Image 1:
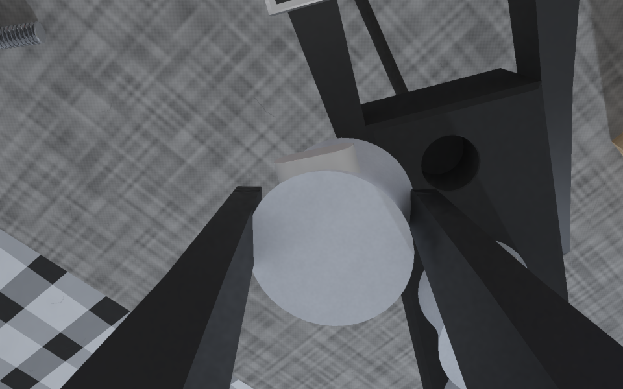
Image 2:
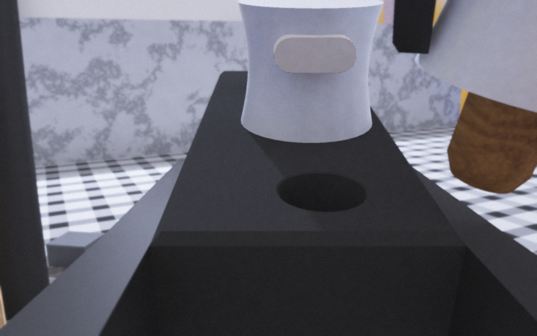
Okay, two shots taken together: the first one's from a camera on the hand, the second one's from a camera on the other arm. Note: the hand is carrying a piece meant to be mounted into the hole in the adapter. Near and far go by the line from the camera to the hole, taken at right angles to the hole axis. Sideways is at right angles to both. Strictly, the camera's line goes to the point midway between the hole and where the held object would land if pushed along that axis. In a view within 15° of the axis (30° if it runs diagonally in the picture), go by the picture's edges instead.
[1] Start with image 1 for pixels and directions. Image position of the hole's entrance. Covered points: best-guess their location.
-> [450, 163]
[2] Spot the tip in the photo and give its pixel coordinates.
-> [353, 184]
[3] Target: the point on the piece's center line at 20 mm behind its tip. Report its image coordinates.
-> [344, 208]
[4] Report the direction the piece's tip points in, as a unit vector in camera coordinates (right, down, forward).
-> [0.18, -0.32, 0.93]
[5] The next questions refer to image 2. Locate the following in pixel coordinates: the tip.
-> [481, 178]
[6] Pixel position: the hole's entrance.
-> [321, 189]
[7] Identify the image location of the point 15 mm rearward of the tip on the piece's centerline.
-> [514, 98]
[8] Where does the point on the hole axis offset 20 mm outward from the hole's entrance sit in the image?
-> [327, 82]
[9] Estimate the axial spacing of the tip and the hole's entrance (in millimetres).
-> 3
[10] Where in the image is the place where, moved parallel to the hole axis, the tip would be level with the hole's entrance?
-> [478, 194]
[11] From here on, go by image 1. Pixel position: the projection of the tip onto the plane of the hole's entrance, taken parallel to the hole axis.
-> [352, 181]
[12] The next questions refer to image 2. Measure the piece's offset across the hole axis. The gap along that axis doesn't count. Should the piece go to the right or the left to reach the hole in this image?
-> The left
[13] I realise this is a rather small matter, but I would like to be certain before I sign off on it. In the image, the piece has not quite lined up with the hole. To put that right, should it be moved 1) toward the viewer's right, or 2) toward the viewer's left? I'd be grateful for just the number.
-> 2
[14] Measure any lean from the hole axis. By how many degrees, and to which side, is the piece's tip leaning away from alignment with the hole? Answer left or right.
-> 10 degrees, left
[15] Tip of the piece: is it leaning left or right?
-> Left.
